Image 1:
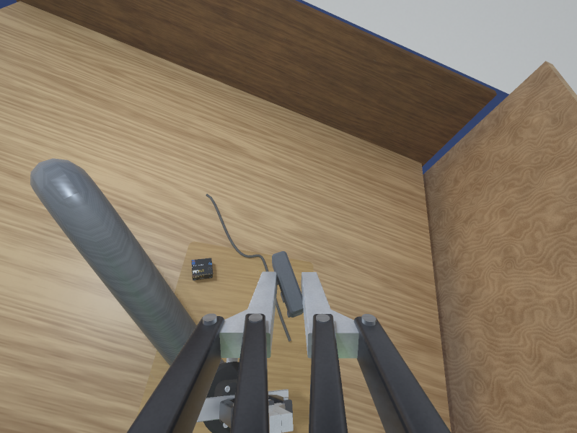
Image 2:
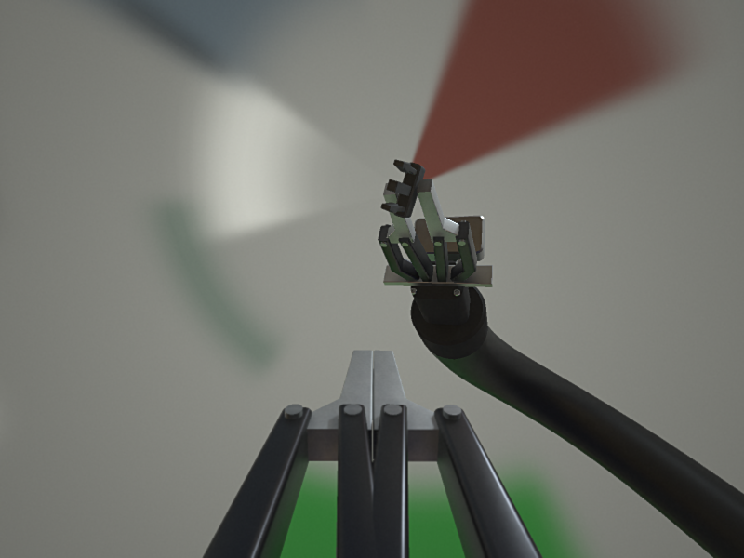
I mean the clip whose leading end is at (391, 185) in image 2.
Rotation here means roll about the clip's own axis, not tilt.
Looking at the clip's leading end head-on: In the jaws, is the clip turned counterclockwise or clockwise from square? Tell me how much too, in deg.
20.0° clockwise
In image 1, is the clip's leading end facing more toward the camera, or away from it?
Away
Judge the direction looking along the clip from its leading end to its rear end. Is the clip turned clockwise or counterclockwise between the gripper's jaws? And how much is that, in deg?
20.0° clockwise
